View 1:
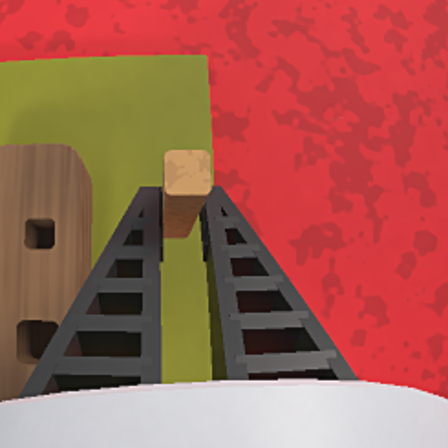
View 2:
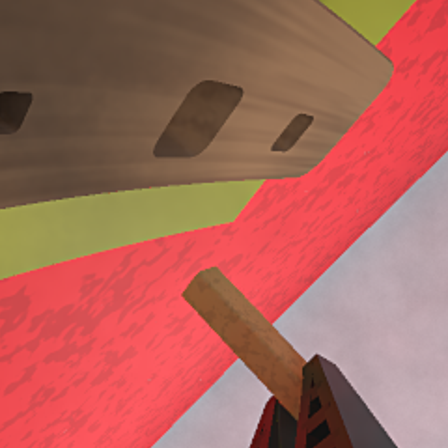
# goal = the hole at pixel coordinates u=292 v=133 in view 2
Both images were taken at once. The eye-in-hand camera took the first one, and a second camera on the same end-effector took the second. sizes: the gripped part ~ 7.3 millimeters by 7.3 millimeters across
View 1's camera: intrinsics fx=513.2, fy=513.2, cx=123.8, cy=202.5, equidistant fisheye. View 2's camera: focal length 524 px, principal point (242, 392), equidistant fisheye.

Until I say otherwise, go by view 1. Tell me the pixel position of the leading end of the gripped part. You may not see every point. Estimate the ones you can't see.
(174, 224)

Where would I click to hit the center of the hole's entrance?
(39, 233)

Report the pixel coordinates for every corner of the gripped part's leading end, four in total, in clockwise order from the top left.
(160, 210), (188, 210), (189, 238), (160, 238)

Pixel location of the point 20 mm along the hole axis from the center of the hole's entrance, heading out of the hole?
(20, 220)

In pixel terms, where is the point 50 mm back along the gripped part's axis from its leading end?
(187, 174)

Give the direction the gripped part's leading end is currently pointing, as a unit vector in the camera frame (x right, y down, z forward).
[0.06, 0.20, 0.98]

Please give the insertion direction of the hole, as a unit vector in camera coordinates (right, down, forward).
[0.06, 0.21, 0.98]

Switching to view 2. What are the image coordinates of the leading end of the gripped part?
(198, 280)

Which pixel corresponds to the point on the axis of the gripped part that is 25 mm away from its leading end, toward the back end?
(284, 371)

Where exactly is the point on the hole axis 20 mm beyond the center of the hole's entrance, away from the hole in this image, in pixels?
(379, 212)

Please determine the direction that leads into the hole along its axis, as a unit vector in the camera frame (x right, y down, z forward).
[-0.68, -0.73, 0.07]

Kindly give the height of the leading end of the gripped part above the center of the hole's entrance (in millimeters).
2.4 mm

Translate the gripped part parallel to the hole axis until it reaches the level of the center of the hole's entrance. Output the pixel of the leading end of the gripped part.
(191, 272)

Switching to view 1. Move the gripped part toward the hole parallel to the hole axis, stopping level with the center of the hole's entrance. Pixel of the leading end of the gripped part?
(174, 225)

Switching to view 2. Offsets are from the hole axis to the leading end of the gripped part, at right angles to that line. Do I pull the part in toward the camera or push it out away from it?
Pull it in toward the camera, 15.6 mm.

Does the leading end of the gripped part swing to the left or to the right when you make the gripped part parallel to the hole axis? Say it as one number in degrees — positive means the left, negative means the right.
0

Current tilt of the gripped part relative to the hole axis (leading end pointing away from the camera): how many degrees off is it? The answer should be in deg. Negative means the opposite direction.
0
